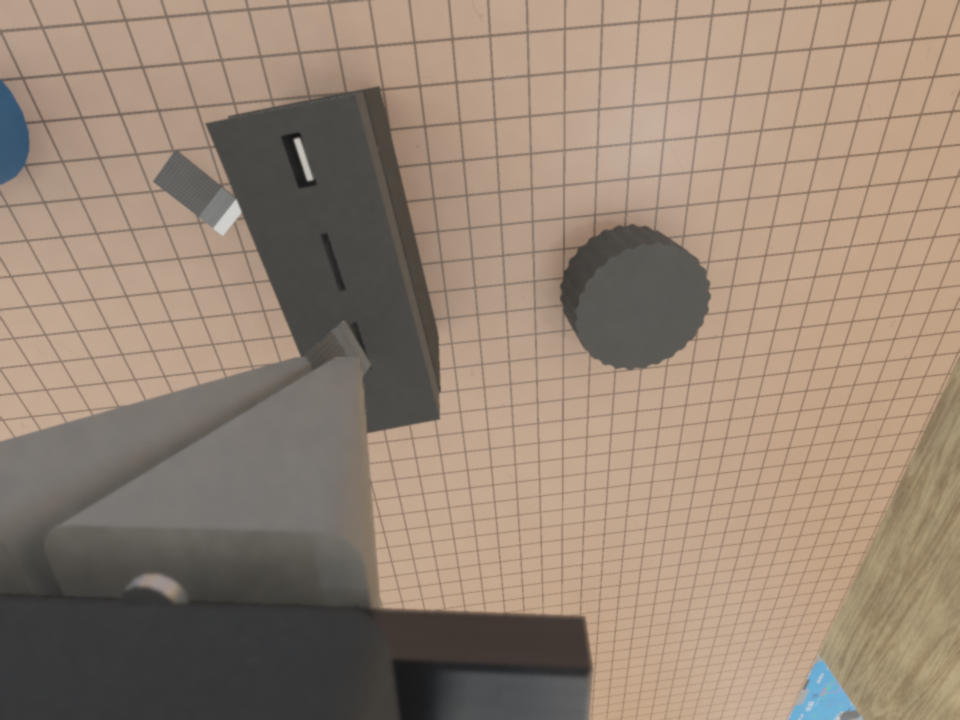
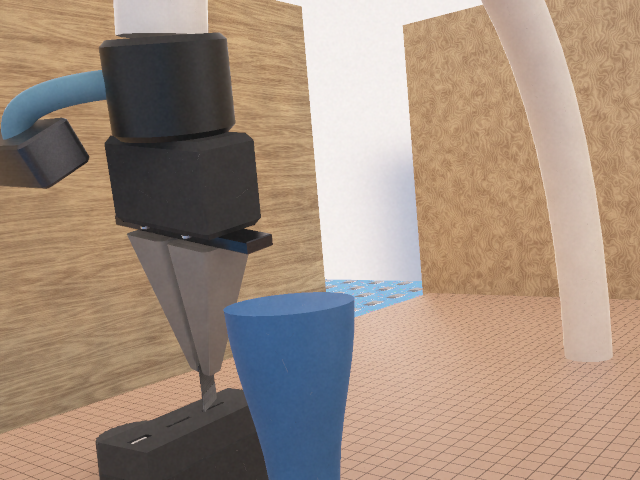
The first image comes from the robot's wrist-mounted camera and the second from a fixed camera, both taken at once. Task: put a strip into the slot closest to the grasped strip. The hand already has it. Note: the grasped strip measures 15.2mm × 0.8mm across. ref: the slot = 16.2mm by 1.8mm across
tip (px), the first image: (357, 343)
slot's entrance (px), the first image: (361, 347)
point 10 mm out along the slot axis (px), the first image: (357, 364)
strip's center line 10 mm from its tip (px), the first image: (346, 355)
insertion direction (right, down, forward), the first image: [-0.09, -0.50, 0.86]
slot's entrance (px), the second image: (213, 406)
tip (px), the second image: (210, 404)
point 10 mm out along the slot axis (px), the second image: (211, 389)
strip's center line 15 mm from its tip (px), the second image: (207, 380)
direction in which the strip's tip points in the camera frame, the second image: [0.07, 0.96, 0.29]
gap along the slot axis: 2 mm
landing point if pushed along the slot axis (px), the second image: (210, 407)
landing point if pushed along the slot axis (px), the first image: (357, 340)

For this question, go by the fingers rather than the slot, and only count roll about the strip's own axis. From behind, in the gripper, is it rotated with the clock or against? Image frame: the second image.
against

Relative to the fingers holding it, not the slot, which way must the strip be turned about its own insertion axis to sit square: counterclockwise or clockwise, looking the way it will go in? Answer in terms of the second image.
Clockwise

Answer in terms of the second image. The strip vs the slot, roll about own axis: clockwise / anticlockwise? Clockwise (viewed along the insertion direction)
anticlockwise

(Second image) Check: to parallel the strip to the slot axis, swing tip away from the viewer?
no

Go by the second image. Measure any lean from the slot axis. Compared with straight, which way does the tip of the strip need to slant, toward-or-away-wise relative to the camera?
Toward the camera

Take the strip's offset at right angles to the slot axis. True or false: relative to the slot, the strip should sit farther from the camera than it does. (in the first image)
True

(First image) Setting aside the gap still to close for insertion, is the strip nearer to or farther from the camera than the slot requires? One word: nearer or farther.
nearer
